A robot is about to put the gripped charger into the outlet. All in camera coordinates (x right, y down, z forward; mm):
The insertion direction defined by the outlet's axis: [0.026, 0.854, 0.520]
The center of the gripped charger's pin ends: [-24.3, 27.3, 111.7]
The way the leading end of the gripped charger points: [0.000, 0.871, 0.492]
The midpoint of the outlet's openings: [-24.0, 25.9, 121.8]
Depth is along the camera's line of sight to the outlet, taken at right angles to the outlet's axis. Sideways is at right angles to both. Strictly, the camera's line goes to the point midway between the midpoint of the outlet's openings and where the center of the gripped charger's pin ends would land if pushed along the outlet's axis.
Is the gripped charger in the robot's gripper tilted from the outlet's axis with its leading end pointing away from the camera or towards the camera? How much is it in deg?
Towards, 1°
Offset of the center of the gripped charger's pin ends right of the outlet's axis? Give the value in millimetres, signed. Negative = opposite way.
-3.0
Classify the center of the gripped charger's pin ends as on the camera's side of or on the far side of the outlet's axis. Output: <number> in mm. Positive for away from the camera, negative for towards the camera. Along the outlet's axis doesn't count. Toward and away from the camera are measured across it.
-8.8
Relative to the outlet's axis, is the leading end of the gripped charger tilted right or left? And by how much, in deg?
Left, 2°
